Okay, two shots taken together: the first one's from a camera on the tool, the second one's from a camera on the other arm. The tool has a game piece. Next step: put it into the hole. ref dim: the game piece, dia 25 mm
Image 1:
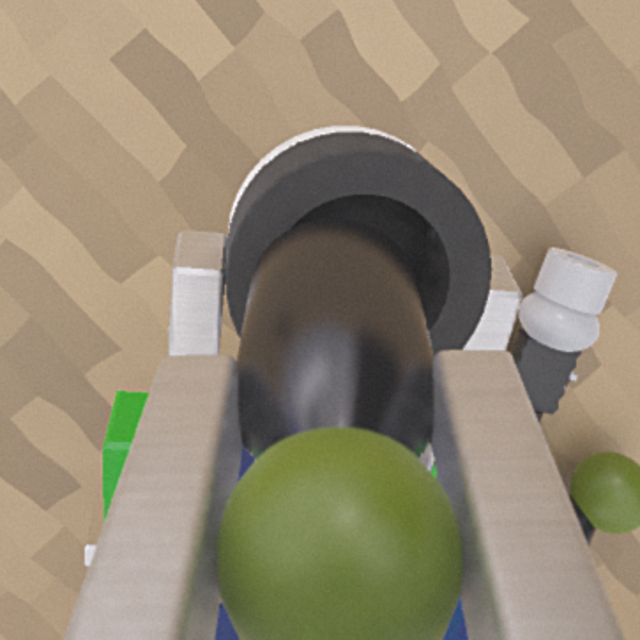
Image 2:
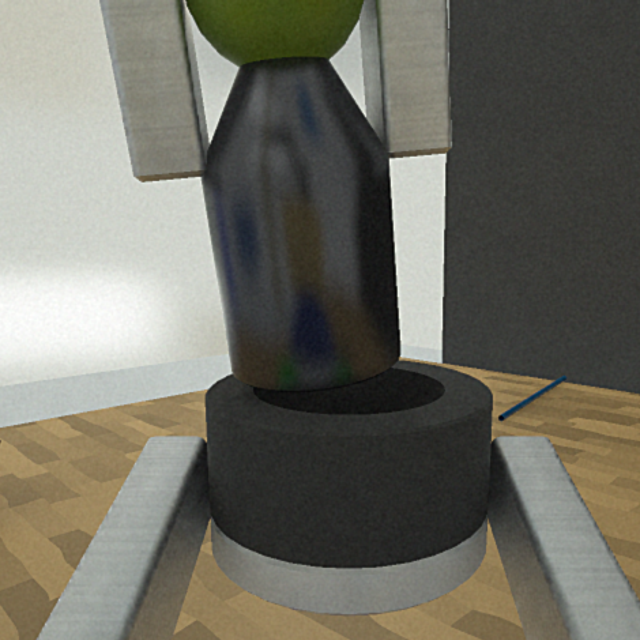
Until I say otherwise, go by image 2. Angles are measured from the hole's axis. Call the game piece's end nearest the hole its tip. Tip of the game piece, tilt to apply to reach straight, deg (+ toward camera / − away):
8°
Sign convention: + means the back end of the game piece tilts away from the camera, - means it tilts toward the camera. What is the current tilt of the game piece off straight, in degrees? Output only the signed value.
-8
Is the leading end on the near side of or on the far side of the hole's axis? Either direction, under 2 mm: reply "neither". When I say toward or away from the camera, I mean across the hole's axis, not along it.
neither
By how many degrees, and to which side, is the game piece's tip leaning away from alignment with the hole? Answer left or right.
5 degrees, right
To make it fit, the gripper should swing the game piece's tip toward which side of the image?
Left
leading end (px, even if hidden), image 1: (333, 293)
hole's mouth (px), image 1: (360, 282)
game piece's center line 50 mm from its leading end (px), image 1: (339, 555)
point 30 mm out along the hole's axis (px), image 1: (397, 369)
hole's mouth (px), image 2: (349, 386)
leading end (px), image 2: (317, 359)
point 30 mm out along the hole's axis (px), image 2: (349, 179)
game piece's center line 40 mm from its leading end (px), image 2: (284, 63)
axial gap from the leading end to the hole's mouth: 4.2 mm
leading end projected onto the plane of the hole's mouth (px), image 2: (317, 387)
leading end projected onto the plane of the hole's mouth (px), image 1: (330, 283)
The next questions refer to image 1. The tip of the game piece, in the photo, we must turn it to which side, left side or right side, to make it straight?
left
